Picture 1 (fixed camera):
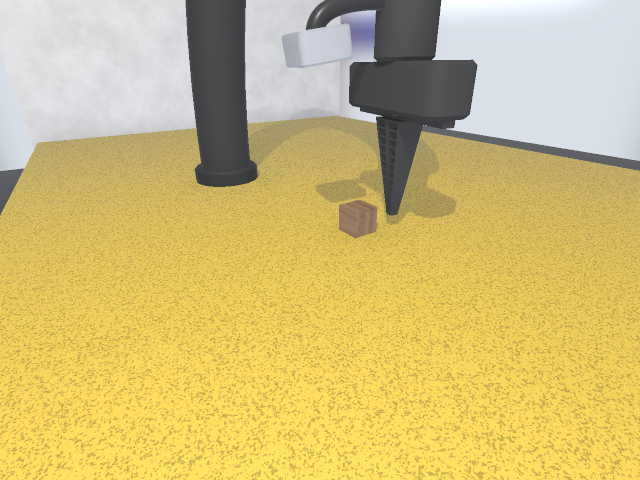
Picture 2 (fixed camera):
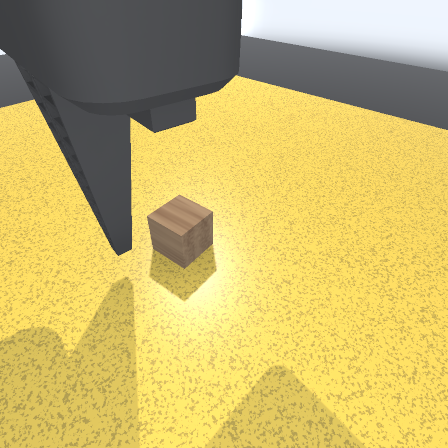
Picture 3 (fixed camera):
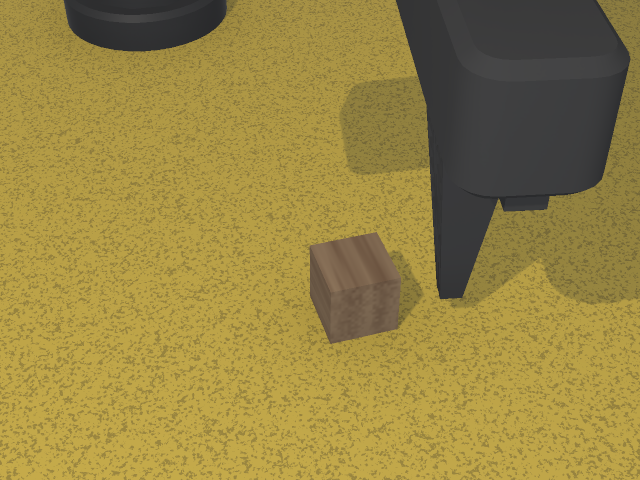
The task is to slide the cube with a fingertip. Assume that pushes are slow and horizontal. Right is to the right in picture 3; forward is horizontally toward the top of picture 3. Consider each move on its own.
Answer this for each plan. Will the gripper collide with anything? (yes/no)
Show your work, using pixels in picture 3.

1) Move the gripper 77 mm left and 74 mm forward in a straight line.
Path of the gripper's tip: [449, 291] to [252, 171]
Height above the table: 15 mm to 15 mm
After 27 mm, a finger hits the cube at [384, 246].
Answer: yes

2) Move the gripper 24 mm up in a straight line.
Path of the gripper's tip: [449, 291] to [455, 241]
Height above the table: 15 mm to 40 mm
Nothing is in the way.
Answer: no

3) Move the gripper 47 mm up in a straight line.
Path of the gripper's tip: [449, 291] to [460, 191]
Height above the table: 15 mm to 62 mm
Nothing is in the way.
Answer: no

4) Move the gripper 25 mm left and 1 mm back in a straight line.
Path of the gripper's tip: [449, 291] to [382, 294]
Height above the table: 15 mm to 15 mm
After 15 mm, a finger hits the cube at [400, 277].
Answer: yes

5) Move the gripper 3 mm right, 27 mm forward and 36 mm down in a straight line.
Path of the gripper's tip: [449, 291] to [441, 308]
Height above the table: 15 mm to -21 mm
After 19 mm, a finger hits the table at [455, 296].
Answer: yes
